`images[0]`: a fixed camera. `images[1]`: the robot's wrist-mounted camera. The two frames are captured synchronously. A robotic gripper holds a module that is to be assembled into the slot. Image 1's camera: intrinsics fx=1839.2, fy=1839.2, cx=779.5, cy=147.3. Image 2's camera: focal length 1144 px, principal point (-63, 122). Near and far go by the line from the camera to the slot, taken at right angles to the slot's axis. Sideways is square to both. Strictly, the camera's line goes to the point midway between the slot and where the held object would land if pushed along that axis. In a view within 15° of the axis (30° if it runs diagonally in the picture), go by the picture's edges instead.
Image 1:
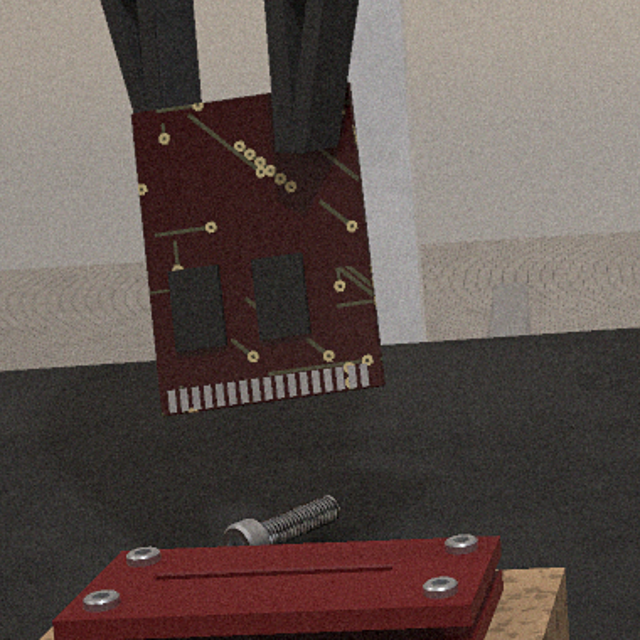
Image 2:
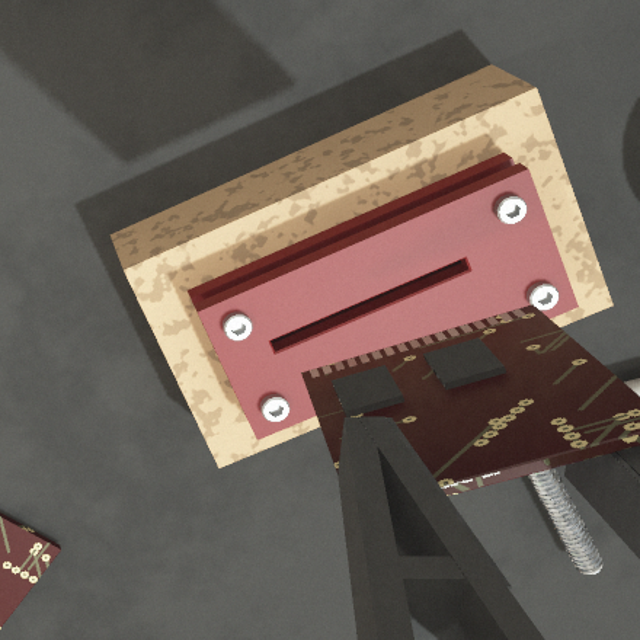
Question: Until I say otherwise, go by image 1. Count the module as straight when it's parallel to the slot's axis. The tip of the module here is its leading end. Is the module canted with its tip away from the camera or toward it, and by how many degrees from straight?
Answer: Tip toward the camera, 14.5°

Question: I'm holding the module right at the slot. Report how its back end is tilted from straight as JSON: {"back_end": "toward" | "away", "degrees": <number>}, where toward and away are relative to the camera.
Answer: {"back_end": "away", "degrees": 14.5}

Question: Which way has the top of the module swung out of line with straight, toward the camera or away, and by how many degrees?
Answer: Away from the camera, 14.5°

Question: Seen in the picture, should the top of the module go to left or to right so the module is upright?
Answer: right

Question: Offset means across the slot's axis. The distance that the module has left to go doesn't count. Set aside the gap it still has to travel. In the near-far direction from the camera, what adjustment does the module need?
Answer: Move it nearer the camera.

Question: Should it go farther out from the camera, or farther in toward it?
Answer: Farther in toward the camera, 6.3 mm.

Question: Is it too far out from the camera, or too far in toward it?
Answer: Too far out from the camera, 6.3 mm.

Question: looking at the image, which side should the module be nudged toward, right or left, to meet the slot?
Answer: left

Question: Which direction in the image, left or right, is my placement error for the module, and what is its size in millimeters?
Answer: Right, 2.2 mm

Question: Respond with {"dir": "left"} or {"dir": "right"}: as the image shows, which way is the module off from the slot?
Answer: {"dir": "right"}
